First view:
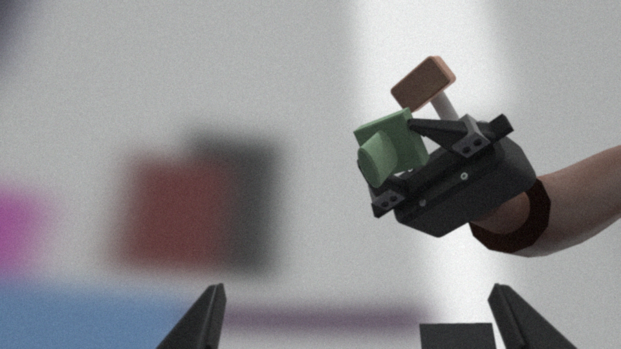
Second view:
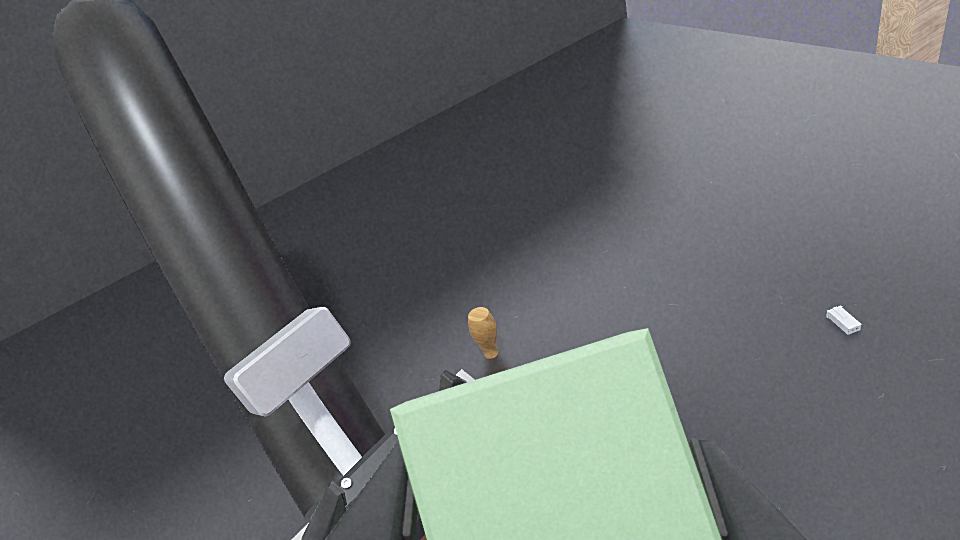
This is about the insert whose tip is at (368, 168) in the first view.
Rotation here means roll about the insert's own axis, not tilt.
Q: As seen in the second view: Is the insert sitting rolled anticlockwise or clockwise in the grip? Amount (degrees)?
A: Anticlockwise, 17 degrees
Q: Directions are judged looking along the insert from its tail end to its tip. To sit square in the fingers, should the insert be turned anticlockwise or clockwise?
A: Clockwise
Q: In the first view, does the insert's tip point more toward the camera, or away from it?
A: Toward
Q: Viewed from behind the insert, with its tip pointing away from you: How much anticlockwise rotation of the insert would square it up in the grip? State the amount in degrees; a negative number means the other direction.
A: -17
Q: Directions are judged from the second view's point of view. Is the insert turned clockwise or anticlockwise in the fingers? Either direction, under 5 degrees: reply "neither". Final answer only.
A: Anticlockwise
